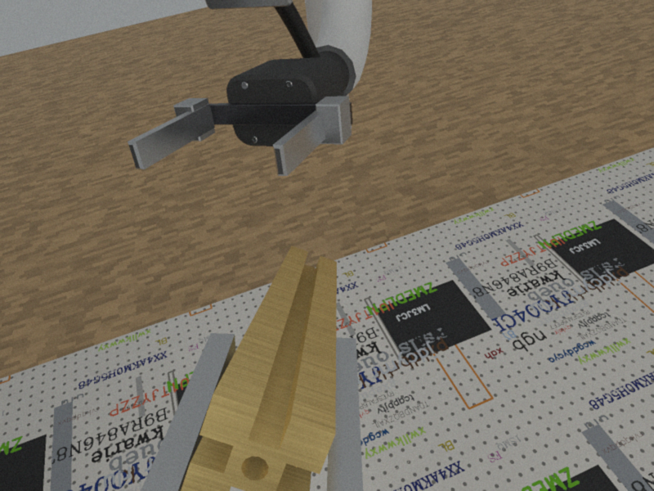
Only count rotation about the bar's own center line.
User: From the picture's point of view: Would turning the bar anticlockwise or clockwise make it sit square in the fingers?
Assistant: Anticlockwise
